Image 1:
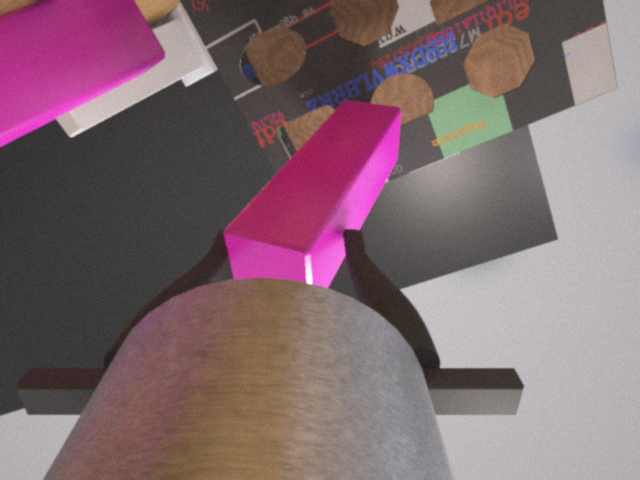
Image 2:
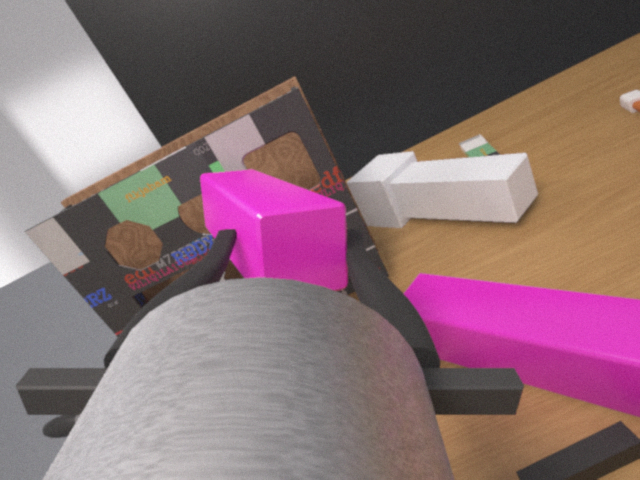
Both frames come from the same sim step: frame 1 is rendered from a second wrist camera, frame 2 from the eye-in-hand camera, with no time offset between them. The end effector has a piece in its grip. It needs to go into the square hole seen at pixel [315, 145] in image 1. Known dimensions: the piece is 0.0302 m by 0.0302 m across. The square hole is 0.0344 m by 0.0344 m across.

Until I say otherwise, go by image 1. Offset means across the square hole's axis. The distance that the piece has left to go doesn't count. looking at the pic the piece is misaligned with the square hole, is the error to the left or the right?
to the right

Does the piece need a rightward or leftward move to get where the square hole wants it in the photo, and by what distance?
Leftward, 28.1 mm

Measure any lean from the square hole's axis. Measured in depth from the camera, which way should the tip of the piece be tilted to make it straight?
Away from the camera

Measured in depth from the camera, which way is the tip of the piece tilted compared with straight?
Toward the camera

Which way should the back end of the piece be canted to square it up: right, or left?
It should be canted right.

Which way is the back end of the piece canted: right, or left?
It's canted left.

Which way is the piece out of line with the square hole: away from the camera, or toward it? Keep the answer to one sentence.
It is out of line toward the camera.

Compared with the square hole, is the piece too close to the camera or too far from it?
Too close

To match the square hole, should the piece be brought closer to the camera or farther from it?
Farther

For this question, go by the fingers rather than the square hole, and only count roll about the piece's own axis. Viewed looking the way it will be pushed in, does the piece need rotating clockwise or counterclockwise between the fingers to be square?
clockwise

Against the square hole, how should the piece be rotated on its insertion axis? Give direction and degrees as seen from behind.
Anticlockwise 26°

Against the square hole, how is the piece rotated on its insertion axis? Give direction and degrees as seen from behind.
Clockwise 26°

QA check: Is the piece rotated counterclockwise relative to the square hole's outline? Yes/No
No
